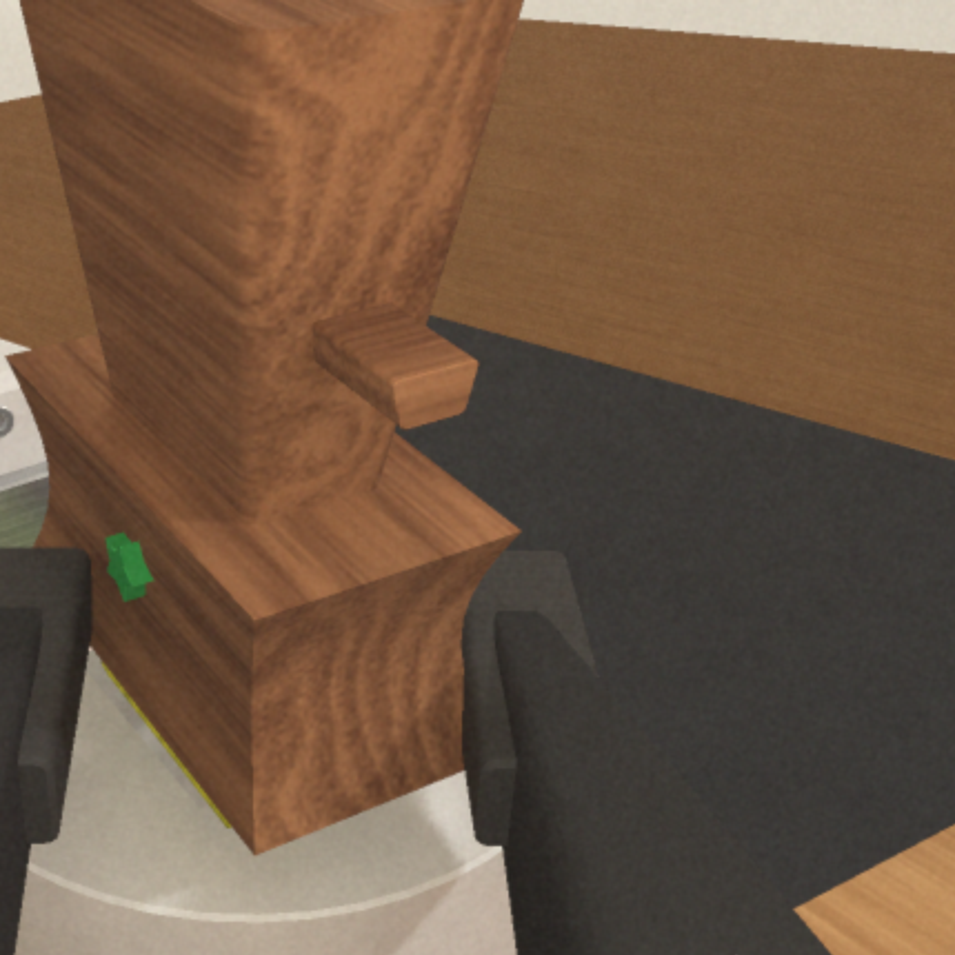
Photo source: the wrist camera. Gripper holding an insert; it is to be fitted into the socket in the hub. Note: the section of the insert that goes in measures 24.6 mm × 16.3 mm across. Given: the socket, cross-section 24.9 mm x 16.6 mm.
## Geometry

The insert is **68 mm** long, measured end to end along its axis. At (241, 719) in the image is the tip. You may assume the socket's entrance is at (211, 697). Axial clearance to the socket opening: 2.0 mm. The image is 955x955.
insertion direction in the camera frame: [-0.01, 0.84, 0.55]
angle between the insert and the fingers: 90°
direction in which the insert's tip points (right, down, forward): [-0.01, 0.84, 0.55]
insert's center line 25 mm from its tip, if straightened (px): (240, 483)
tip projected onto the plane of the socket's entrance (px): (241, 736)
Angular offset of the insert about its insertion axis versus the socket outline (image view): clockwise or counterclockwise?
clockwise
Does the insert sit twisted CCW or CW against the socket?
It sits twisted 2° CW.
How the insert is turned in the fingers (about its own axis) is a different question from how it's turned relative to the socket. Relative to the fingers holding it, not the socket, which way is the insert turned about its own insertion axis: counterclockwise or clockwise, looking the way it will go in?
Counterclockwise
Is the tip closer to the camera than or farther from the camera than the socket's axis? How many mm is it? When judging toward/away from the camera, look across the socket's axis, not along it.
5.7 mm closer
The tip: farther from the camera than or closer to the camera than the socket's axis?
closer
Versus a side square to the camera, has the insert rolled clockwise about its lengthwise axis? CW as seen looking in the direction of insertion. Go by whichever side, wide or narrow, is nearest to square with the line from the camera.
no
